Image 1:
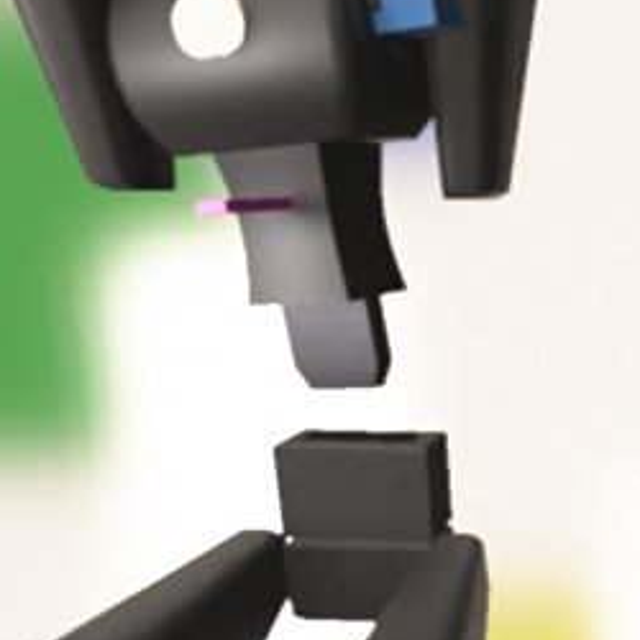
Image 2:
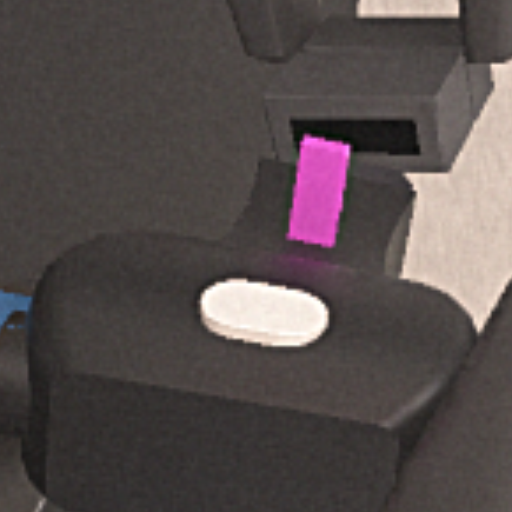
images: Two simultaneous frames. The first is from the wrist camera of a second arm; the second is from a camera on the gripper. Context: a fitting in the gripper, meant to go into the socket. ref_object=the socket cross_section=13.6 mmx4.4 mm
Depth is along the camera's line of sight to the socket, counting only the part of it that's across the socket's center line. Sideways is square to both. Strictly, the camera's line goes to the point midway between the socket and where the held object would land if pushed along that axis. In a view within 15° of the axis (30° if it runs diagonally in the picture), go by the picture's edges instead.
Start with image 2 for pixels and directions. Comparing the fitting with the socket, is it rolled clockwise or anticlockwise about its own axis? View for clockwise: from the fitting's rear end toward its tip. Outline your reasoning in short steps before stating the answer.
Across its tip, its midline runs from x=308, y=160 to x=400, y=180
Matched to the socket, that would run from x=309, y=172 to x=400, y=168
So it's rolled about 18° clockwise
So: Clockwise
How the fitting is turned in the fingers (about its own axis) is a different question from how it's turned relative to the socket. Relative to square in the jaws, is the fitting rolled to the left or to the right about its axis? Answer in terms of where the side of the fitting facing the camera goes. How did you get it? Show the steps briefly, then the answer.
Across its tip, its midline runs from x=308, y=160 to x=400, y=180
Square in the fingers, that would run from x=308, y=171 to x=400, y=170
So it's rolled about 16° to the right
So: Right
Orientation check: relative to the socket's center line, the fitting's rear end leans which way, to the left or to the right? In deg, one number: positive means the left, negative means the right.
-5
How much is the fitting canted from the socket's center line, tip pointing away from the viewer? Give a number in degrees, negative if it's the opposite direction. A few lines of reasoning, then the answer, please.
If it were straight, the fitting would be seen about 34° from end-on
It's seen about 31° from end-on
Its rear end leans 34 - 31 = 3° toward the viewer, so its tip points away from the viewer
So: 3
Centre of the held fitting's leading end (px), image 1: x=348, y=388
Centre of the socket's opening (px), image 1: x=362, y=436
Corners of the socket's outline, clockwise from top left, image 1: x=300, y=439, x=314, y=431, x=421, y=434, x=410, y=442
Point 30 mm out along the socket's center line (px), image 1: x=338, y=185
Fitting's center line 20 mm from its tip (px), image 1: x=314, y=222
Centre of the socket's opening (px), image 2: x=355, y=136
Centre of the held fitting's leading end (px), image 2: x=354, y=170
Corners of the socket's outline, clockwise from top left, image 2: x=288, y=117, x=414, y=118, x=421, y=154, x=296, y=153
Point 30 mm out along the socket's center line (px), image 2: x=251, y=287
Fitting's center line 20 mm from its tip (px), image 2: x=310, y=271
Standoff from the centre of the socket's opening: 5.9 mm
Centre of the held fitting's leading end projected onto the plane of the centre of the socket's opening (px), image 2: x=371, y=145
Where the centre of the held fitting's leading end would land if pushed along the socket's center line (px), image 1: x=352, y=434
